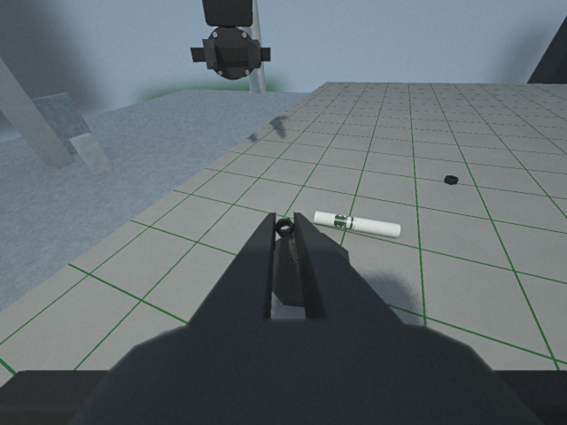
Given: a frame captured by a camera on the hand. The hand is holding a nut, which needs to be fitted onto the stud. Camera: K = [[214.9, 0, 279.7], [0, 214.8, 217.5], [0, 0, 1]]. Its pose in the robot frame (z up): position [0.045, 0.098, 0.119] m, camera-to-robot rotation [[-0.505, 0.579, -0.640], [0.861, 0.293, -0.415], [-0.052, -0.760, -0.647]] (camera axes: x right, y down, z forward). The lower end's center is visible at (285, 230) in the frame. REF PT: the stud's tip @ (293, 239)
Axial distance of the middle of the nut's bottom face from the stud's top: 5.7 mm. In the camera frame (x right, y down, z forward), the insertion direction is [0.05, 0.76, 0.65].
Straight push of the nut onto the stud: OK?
No. Swing the nut's tail end 7° to the right and 7° further from the camera, pivoting on its lower end. Shift the nut 4.4 mm to the right and 1.5 mm nearer to the camera. Then slide it straight on.

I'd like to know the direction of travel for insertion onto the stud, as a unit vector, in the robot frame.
[0.00, 0.00, -1.00]

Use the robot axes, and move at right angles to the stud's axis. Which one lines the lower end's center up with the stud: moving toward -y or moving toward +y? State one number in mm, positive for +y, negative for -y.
+4.6

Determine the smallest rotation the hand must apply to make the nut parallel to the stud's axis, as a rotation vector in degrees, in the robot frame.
[-2, -9, 0]

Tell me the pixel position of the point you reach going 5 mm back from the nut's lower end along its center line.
(284, 224)

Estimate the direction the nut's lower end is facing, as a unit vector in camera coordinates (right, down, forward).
[0.17, 0.67, 0.73]

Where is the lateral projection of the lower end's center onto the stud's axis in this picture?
(293, 232)

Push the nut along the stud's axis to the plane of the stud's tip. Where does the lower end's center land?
(285, 237)

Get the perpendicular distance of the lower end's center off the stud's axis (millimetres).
4.7
